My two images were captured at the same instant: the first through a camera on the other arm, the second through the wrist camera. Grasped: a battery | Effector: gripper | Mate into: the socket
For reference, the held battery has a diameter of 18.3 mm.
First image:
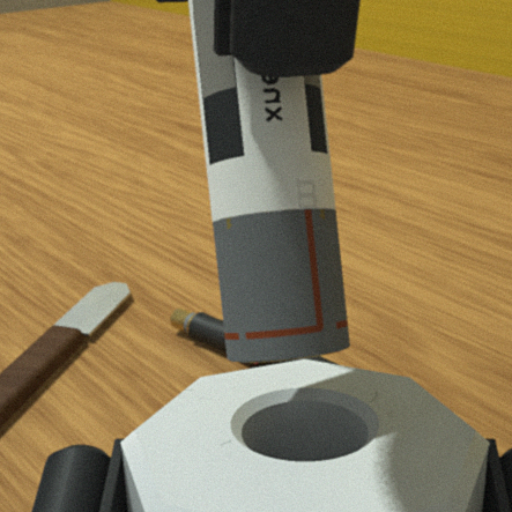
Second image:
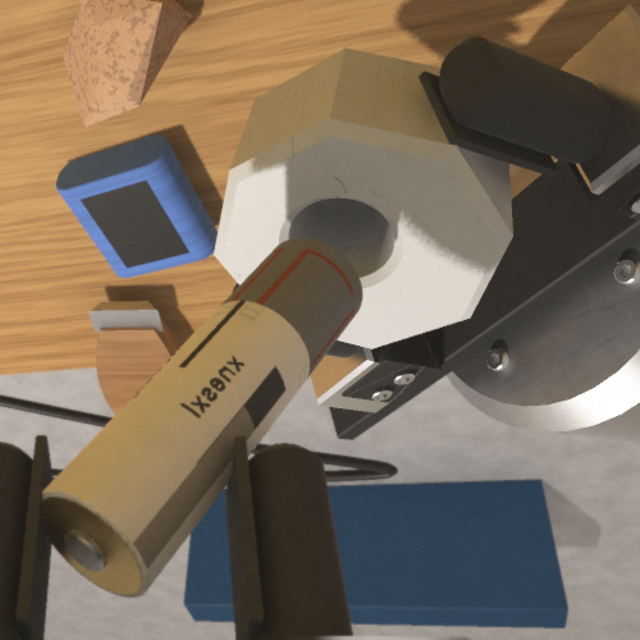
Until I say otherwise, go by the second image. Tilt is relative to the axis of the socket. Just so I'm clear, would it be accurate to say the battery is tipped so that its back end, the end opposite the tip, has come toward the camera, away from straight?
Yes
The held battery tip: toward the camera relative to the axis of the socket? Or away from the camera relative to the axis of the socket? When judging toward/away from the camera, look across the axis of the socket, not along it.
away
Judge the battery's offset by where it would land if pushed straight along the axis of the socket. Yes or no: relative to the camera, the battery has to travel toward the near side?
Yes
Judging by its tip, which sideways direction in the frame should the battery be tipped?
Left
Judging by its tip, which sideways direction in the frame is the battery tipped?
Right
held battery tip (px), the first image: [289, 354]
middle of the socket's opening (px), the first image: [304, 421]
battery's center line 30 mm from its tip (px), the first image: [267, 152]
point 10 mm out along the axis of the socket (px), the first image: [304, 360]
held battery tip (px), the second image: [314, 281]
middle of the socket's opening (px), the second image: [339, 245]
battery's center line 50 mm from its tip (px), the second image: [154, 469]
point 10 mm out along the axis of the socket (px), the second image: [333, 281]
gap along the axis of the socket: 9.9 mm
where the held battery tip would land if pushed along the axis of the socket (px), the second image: [321, 246]
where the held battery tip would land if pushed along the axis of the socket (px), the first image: [289, 413]
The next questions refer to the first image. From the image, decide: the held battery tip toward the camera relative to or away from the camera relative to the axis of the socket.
away
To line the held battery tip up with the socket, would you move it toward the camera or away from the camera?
toward
